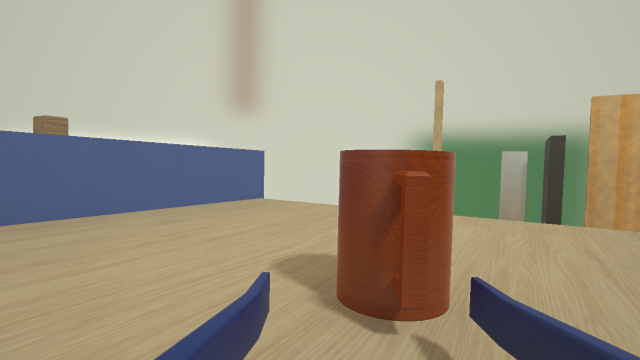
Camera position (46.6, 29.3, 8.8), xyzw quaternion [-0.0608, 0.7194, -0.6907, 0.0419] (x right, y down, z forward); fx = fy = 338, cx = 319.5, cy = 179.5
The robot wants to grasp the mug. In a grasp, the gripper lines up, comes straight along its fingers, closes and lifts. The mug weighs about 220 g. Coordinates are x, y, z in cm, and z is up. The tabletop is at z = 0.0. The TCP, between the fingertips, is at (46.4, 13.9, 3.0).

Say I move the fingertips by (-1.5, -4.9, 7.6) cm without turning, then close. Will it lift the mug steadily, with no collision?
No.

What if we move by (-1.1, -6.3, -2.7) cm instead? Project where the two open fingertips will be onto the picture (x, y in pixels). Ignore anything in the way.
(313, 298) and (456, 302)

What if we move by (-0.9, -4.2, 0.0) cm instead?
(306, 266) and (465, 270)
